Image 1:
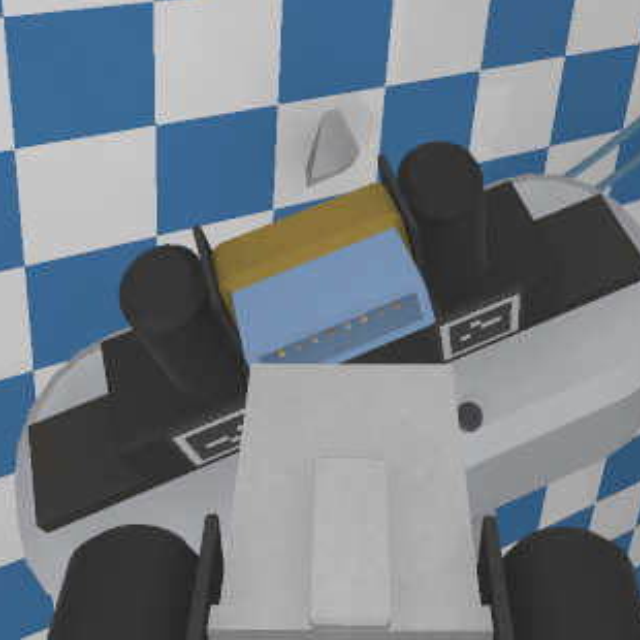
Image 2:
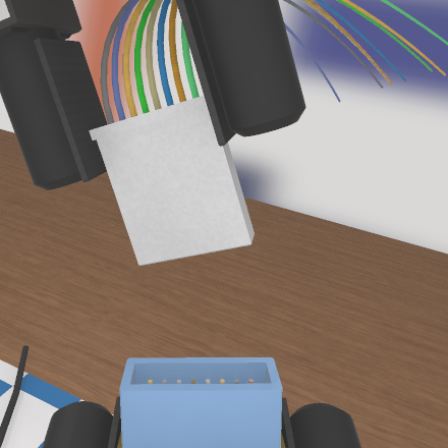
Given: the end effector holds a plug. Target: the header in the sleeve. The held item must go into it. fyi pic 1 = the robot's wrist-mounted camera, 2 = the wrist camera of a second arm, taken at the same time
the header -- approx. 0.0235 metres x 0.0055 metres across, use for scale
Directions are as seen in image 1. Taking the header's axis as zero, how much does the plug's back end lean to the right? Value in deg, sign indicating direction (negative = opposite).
-16
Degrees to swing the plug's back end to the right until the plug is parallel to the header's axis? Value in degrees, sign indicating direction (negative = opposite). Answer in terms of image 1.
16
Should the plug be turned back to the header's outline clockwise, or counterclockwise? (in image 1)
counterclockwise
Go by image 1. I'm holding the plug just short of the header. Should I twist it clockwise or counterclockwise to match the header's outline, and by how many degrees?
Counterclockwise, 15 degrees.
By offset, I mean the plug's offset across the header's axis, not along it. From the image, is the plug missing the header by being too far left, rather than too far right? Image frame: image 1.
Yes
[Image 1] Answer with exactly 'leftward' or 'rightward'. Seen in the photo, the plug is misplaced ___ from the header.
leftward
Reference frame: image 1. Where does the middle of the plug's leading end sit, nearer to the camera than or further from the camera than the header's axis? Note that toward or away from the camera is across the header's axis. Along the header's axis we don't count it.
Nearer
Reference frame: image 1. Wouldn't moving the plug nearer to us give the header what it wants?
No
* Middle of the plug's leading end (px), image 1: (351, 377)
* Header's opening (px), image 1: (342, 337)
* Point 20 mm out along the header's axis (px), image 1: (386, 457)
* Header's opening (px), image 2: (200, 373)
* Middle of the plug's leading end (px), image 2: (196, 251)
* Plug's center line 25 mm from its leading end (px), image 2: (157, 127)
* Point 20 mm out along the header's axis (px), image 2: (199, 263)
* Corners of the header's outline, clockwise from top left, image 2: (134, 363), (266, 362), (271, 383), (130, 384)
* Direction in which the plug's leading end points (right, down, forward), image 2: [0.29, 0.95, 0.14]
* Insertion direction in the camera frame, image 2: [0.01, 0.99, 0.16]
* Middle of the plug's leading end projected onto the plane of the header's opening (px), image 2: (197, 333)
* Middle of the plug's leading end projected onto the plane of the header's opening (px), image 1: (316, 277)
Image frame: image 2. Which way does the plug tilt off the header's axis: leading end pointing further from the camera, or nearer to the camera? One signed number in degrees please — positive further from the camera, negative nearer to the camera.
0
